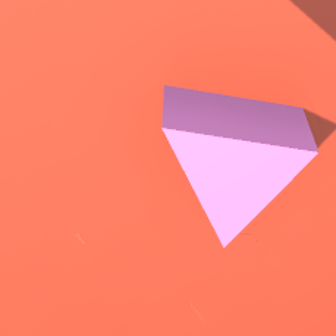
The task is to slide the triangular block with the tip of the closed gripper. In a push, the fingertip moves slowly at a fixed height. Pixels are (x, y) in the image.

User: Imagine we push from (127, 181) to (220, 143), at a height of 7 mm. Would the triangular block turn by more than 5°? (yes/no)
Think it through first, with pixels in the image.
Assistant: In the image, it goes mostly right.
The center of mass is at (231, 153). Projected to the push's height, it's at (229, 139).
The push's line passes through the center of mass.
Pushing right, through the center of mass, slides it with almost no turn.
Answer: no
